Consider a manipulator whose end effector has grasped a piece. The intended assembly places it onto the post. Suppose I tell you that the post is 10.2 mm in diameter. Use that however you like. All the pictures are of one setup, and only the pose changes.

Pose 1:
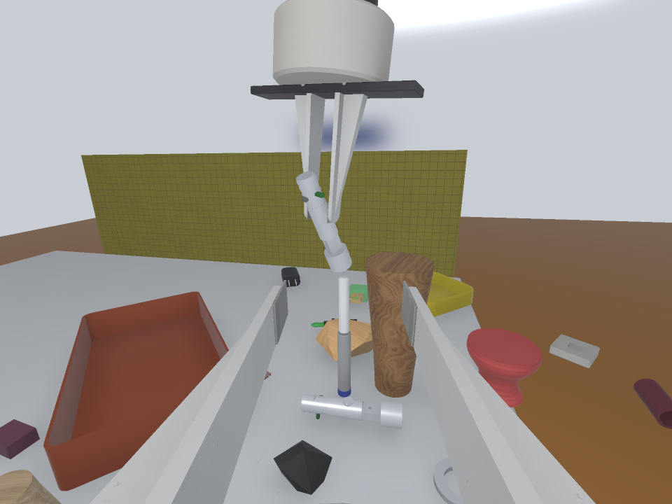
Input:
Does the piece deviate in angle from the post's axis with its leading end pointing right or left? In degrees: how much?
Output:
17 degrees right
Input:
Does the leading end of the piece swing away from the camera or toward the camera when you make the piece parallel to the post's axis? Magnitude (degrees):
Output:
20 degrees toward
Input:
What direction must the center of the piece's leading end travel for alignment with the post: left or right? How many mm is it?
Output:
2.5 mm right
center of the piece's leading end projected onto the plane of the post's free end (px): [341, 276]
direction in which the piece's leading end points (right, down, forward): [0.31, 0.76, 0.57]
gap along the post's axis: 11.4 mm

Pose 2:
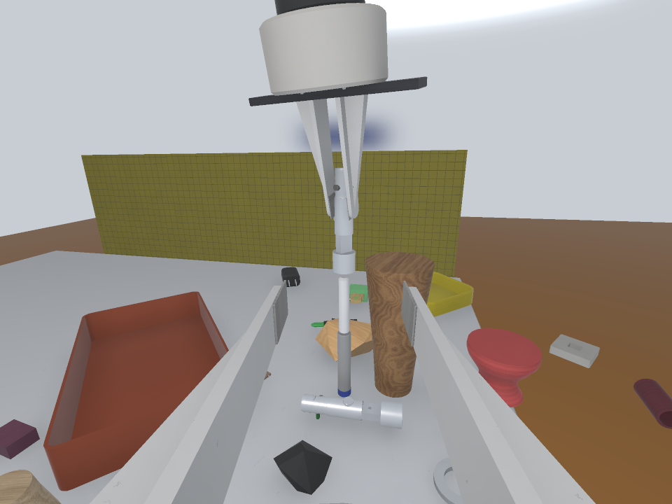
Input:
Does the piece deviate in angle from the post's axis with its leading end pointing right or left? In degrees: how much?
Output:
0 degrees
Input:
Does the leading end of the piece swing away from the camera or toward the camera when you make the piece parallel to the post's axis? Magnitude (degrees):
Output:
0 degrees
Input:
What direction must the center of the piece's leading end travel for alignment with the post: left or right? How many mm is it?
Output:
0.0 mm
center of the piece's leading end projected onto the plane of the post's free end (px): [344, 276]
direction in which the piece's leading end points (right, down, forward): [0.01, 0.96, 0.29]
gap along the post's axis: 6.2 mm

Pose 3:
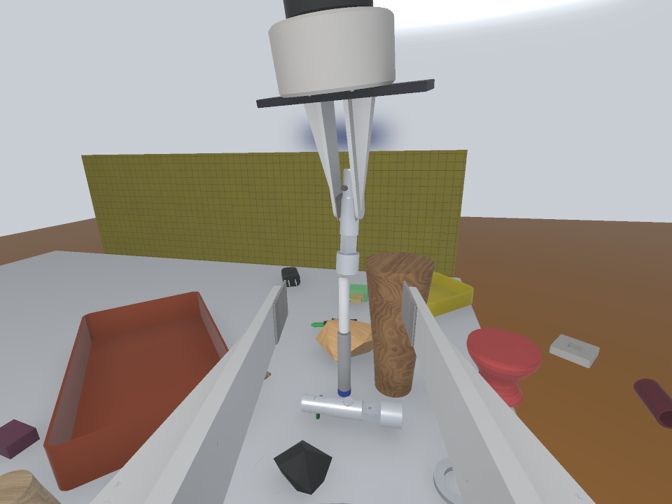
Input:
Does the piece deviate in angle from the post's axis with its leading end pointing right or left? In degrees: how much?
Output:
3 degrees left
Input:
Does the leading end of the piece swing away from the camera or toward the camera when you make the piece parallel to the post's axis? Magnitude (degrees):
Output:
4 degrees away
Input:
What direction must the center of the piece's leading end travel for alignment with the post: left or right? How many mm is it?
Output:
2.8 mm left
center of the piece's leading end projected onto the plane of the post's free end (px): [347, 277]
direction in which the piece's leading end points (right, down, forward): [-0.04, 0.97, 0.23]
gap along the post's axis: 5.2 mm

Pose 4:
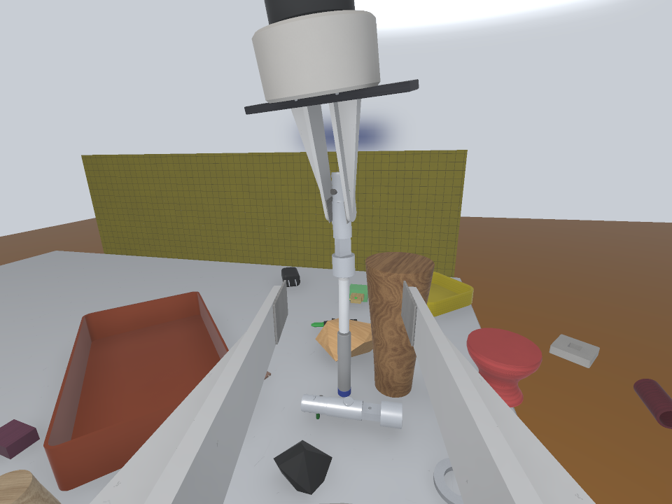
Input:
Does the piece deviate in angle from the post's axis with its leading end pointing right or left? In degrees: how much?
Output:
2 degrees right
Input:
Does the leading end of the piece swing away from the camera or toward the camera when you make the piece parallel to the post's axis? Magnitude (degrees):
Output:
1 degree away
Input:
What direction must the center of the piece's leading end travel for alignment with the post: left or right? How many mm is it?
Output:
0.0 mm
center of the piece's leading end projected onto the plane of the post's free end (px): [344, 276]
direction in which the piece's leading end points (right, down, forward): [0.04, 0.96, 0.27]
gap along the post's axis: 2.8 mm

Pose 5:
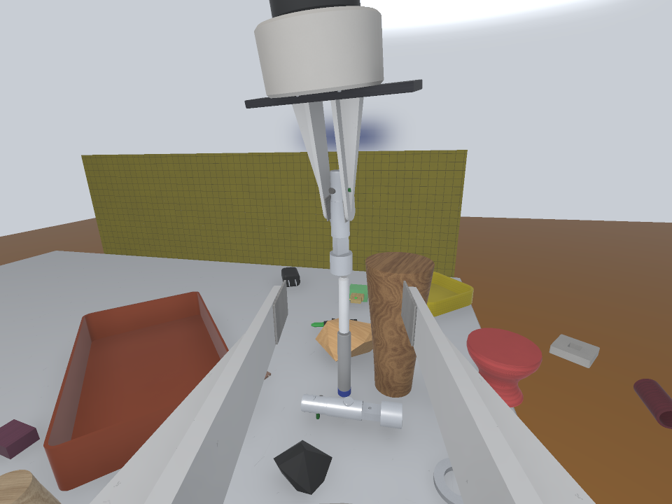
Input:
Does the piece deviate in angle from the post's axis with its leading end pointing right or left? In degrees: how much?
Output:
1 degree right
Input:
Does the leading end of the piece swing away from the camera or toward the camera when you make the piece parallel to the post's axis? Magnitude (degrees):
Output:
4 degrees toward
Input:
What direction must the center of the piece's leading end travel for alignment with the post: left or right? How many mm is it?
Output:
2.5 mm right
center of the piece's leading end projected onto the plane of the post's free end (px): [341, 275]
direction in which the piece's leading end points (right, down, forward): [0.03, 0.93, 0.36]
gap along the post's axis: 4.5 mm

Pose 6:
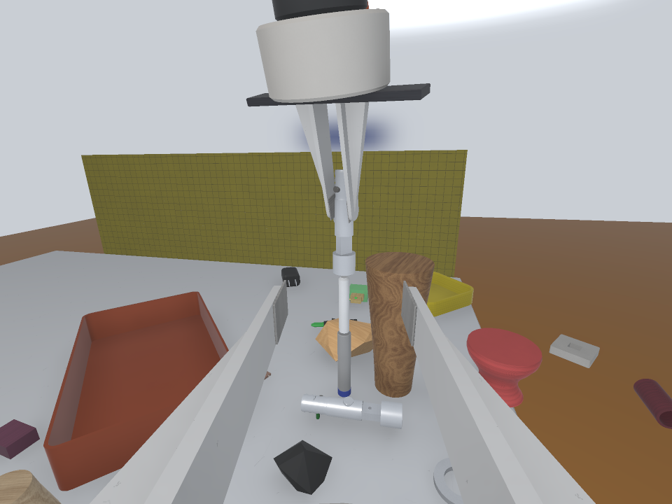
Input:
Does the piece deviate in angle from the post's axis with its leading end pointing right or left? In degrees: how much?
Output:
0 degrees
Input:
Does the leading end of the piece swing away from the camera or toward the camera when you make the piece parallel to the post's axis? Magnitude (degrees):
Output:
0 degrees
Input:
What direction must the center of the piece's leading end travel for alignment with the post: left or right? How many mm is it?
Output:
0.1 mm left
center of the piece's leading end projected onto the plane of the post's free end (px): [344, 276]
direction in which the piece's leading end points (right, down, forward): [0.01, 0.96, 0.29]
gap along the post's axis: 4.8 mm

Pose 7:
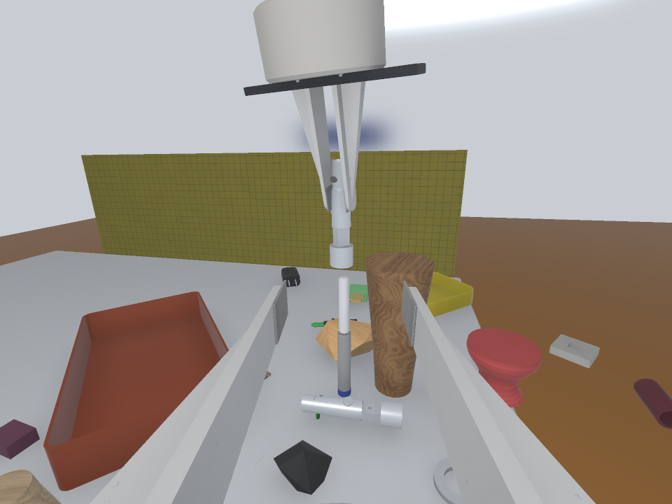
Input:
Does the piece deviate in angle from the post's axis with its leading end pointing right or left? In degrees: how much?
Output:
0 degrees
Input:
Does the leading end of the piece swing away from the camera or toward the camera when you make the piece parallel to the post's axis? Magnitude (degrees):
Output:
0 degrees
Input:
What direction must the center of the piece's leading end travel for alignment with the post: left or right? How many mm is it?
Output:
2.3 mm right
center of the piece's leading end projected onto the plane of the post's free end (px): [341, 278]
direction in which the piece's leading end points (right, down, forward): [0.01, 0.96, 0.29]
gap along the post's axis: 13.3 mm

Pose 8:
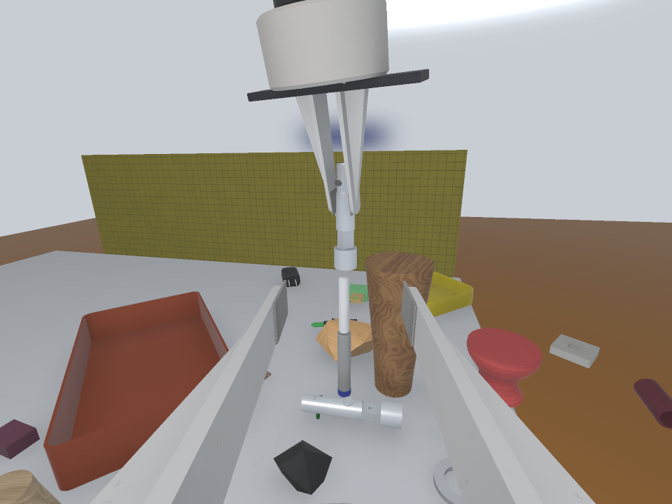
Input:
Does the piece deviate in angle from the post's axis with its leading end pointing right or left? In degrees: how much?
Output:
0 degrees
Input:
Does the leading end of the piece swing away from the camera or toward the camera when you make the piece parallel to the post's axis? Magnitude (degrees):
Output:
0 degrees
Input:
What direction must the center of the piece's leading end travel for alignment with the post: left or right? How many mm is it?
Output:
1.4 mm left
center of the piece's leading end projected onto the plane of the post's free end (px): [345, 277]
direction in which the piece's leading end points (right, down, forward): [0.01, 0.96, 0.29]
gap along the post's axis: 10.2 mm
